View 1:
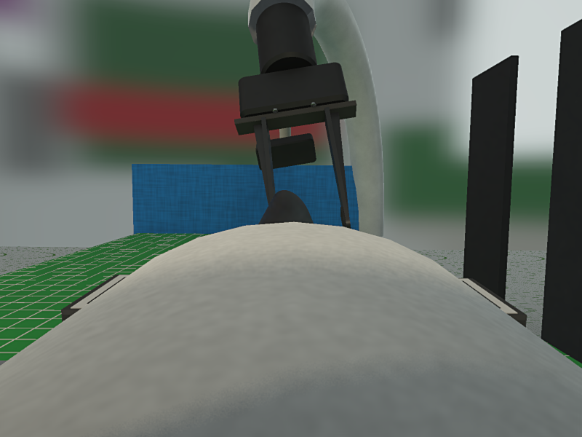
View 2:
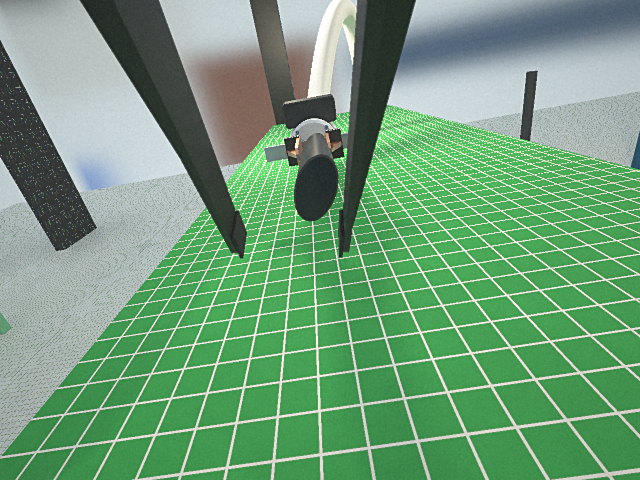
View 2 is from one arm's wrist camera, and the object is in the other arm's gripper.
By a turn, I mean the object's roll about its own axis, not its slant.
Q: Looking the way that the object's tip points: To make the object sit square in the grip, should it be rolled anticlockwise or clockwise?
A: Clockwise
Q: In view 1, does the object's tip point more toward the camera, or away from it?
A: Away
